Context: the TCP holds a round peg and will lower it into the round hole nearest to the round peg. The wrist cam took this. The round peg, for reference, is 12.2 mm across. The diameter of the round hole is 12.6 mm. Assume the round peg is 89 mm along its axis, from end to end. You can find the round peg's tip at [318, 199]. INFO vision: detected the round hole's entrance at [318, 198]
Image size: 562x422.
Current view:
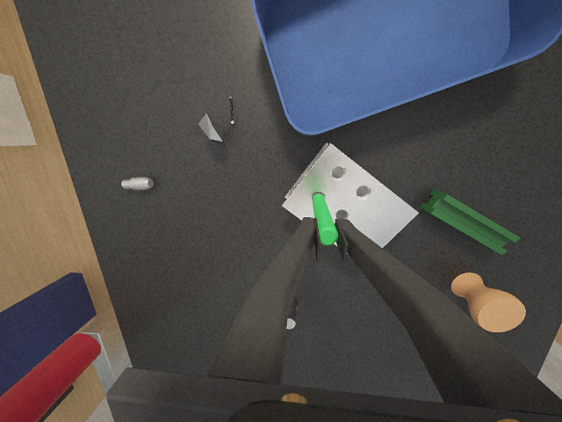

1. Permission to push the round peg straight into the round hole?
Yes. It's lined up and straight, so guide it straight in.

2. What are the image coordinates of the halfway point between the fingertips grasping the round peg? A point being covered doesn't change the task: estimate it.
[325, 226]

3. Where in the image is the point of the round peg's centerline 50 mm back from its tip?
[322, 216]

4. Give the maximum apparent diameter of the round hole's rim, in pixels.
13 px

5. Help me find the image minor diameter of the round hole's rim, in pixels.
12 px

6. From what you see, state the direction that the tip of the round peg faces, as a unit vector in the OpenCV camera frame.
[0.10, -0.30, 0.95]

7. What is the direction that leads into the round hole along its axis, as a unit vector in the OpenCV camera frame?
[0.09, -0.31, 0.95]

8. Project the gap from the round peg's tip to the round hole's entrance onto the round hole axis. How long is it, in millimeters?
Can't tell exactly from this far: roughly 0 to 18 mm. A closer look would settle it.

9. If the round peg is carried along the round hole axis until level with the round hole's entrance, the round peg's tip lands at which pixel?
[317, 198]
